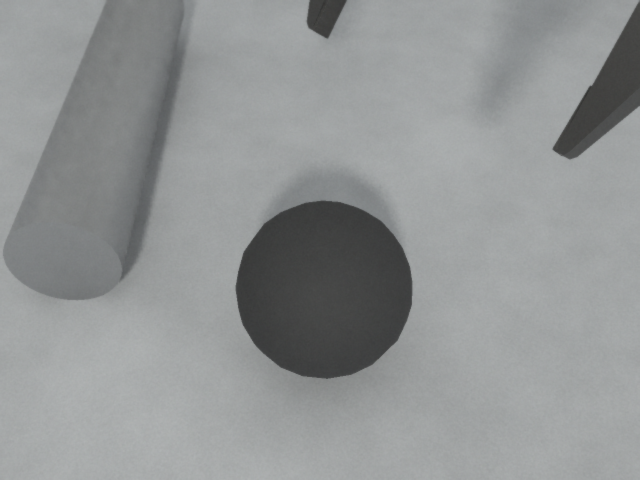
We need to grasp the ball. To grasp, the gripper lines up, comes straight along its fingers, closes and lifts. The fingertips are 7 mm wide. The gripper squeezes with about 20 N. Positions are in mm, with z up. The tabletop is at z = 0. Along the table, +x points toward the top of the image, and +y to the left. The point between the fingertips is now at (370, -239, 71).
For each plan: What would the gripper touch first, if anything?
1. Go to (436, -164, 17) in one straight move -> The steel rod
